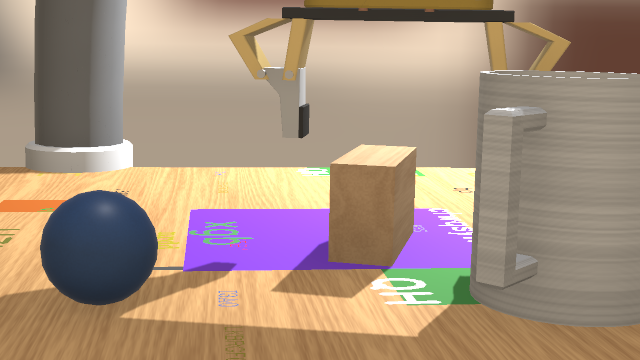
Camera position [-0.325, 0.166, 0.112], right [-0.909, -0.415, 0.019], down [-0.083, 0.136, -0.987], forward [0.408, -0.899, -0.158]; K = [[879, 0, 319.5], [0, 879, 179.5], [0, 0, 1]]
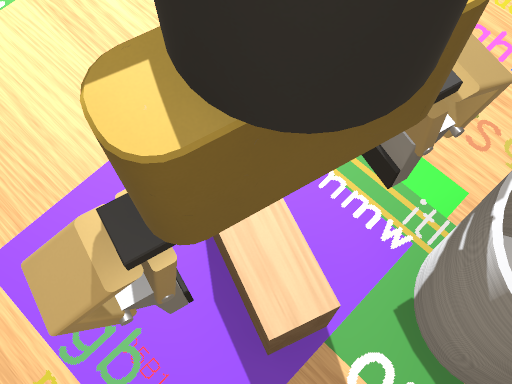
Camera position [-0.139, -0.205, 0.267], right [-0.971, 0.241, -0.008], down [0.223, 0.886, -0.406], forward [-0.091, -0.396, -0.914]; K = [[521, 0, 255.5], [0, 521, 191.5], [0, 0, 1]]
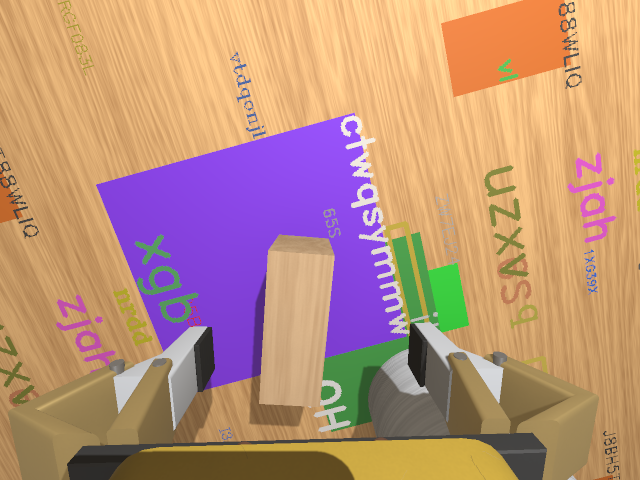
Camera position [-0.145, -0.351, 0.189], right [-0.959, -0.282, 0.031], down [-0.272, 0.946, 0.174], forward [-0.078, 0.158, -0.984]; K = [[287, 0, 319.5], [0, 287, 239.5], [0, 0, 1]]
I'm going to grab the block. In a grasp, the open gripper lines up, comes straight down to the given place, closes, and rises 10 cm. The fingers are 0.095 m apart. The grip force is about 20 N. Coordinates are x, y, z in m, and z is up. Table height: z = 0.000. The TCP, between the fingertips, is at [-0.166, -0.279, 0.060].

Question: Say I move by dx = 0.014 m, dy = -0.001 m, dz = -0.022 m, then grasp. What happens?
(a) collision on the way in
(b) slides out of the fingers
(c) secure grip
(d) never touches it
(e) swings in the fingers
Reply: c

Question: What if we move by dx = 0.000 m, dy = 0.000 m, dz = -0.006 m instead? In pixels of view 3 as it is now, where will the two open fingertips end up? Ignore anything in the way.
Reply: [217, 341] and [404, 338]

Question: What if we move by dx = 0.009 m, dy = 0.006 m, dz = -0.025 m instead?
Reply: [210, 330] and [376, 327]

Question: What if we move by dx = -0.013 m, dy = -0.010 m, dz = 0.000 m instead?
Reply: [246, 336] and [440, 332]

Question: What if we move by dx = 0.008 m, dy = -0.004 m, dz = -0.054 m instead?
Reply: [231, 295] and [373, 293]
